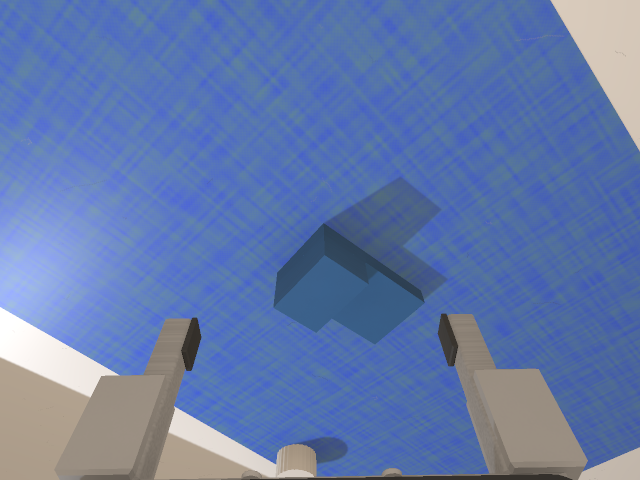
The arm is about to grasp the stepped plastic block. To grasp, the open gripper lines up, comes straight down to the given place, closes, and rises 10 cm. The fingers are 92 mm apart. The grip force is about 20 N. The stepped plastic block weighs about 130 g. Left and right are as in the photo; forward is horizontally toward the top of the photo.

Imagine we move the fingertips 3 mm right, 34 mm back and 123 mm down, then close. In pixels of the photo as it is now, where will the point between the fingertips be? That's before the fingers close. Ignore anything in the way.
(321, 232)

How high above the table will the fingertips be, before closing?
28 mm

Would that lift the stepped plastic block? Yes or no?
No

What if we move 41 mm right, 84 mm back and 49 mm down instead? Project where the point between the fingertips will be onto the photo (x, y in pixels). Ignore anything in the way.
(389, 374)

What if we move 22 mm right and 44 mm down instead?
(365, 259)
